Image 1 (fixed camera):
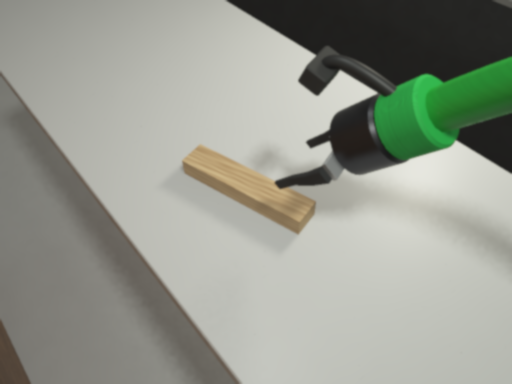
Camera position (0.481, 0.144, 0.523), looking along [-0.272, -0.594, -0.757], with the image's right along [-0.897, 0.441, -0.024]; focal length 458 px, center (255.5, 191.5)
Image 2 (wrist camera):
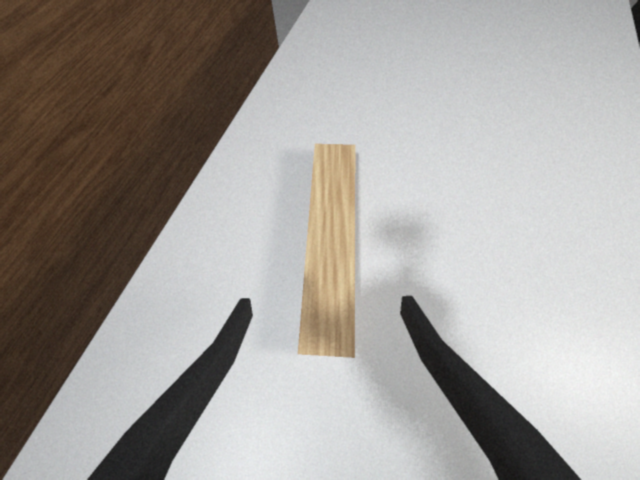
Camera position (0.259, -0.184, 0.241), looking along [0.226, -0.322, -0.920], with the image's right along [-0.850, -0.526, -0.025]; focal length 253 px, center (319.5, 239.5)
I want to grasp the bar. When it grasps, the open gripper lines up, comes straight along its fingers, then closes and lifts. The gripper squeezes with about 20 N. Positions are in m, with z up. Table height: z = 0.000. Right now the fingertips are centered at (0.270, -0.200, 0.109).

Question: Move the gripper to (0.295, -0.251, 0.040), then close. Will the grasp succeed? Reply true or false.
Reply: false

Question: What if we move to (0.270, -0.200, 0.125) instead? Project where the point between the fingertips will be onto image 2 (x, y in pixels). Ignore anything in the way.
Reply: (325, 301)

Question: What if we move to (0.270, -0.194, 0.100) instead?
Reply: (319, 320)

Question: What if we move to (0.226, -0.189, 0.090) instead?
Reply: (386, 375)

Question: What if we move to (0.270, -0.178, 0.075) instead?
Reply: (307, 346)

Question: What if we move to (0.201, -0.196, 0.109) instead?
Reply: (452, 397)

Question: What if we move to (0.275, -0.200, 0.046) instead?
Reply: (319, 315)

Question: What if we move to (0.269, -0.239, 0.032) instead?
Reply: (350, 280)

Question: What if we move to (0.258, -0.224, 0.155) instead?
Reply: (386, 247)
